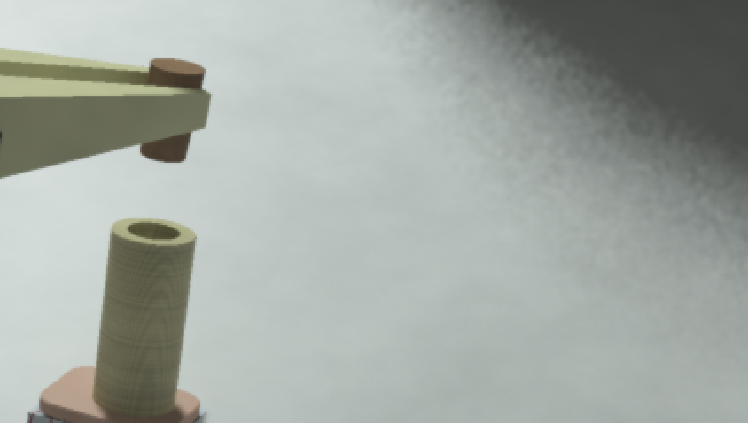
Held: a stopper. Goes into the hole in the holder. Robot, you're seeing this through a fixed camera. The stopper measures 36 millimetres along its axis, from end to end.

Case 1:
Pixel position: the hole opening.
[153, 231]
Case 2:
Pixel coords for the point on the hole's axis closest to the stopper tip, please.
[162, 155]
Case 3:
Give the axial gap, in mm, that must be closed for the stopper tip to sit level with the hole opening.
31 mm
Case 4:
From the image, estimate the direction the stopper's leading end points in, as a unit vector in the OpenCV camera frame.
[-0.14, 0.94, 0.32]
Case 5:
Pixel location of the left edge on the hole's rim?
[127, 227]
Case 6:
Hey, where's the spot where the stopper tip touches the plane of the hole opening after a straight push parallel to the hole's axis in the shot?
[153, 231]
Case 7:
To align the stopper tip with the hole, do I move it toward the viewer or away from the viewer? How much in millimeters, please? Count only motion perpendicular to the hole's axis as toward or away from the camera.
Unclear from this view: probably between 7 mm toward and 3 mm away. A closer look or another angle would help.
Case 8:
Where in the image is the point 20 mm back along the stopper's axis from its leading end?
[171, 105]
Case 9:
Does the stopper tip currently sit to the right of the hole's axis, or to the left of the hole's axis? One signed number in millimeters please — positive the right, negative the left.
0
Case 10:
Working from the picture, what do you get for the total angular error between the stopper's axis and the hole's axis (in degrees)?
3 deg
